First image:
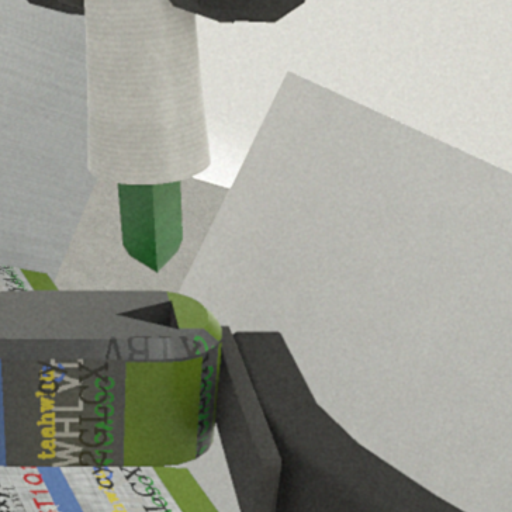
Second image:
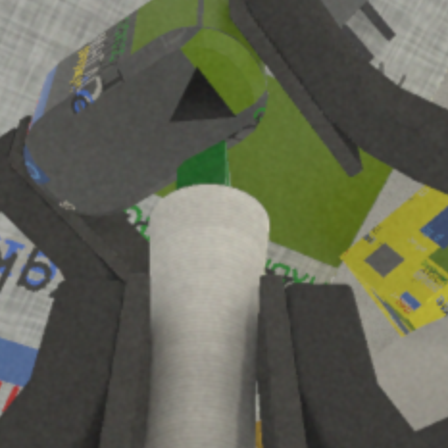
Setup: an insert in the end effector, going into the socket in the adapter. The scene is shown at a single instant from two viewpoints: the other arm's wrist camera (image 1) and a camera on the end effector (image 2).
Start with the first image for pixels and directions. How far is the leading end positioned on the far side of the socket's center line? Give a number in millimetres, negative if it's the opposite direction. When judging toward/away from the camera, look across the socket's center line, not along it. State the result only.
-3.3
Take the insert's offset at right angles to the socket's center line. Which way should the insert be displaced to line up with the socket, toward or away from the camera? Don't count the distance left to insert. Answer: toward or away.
away
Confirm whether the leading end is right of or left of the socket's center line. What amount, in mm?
left, 0.3 mm
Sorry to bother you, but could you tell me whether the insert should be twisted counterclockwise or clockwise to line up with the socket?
Counterclockwise
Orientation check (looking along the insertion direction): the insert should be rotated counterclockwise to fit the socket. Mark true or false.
True
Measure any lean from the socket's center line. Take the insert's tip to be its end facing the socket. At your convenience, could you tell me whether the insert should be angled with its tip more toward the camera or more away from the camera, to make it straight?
Toward
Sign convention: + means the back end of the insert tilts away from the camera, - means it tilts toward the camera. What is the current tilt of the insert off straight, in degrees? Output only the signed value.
-6.7
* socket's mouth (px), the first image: [155, 314]
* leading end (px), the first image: [154, 260]
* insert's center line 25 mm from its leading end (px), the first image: [140, 25]
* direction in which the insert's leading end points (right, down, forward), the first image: [0.10, 0.87, 0.48]
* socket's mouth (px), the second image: [200, 102]
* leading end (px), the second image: [211, 159]
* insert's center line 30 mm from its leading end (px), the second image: [203, 362]
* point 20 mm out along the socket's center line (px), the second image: [197, 192]
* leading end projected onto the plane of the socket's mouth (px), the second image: [212, 124]
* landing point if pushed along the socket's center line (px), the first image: [152, 326]
